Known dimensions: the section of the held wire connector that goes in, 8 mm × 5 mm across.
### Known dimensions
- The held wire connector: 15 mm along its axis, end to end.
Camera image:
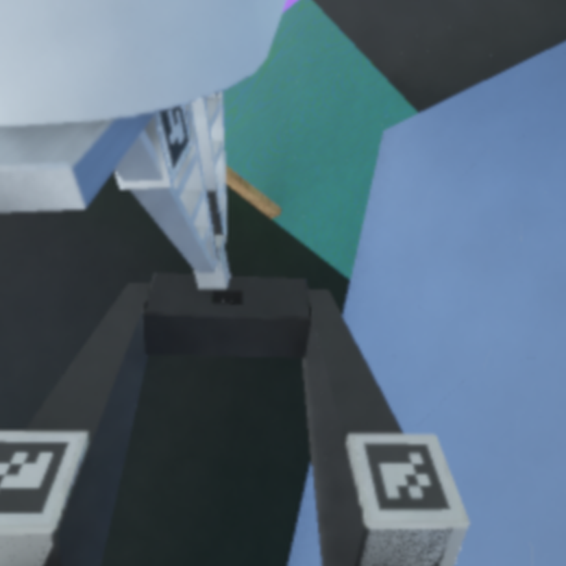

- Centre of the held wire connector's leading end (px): [214, 283]
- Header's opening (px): [227, 296]
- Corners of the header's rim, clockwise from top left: [213, 289], [243, 290], [242, 304], [211, 303]
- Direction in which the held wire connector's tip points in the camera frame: [0.09, 0.87, 0.49]
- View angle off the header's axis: 46°
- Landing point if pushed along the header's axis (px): [214, 289]

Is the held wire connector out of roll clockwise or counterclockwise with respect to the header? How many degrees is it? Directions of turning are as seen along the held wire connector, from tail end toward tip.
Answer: Clockwise, 7°

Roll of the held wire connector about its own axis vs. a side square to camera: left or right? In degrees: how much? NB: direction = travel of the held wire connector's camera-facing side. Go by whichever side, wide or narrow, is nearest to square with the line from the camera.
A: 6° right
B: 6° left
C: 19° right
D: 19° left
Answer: D

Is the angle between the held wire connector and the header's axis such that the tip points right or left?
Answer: Right

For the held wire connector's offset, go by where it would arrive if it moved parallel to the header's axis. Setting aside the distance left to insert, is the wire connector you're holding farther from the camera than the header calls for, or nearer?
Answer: Farther

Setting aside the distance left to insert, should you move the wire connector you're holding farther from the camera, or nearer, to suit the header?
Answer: Nearer

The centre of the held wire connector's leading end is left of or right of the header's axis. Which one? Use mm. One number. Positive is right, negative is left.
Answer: -4

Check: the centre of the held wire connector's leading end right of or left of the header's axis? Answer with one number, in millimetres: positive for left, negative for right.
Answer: 4
